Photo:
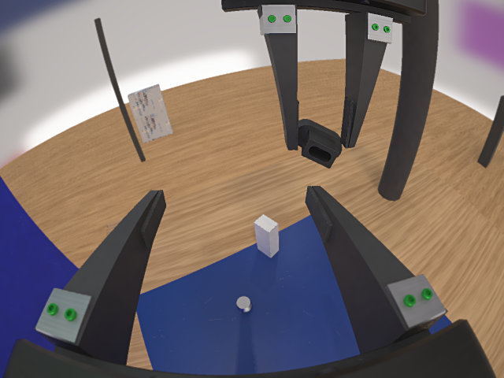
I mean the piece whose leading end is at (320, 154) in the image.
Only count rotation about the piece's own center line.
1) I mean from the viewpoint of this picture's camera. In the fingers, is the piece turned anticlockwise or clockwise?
clockwise

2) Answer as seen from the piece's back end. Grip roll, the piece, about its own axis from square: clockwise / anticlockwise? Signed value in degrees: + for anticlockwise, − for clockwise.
+24

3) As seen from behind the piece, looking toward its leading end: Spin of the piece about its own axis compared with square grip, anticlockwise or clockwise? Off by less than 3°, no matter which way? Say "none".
anticlockwise

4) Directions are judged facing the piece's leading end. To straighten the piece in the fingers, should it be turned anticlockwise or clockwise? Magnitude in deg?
24° anticlockwise

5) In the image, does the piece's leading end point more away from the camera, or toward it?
toward
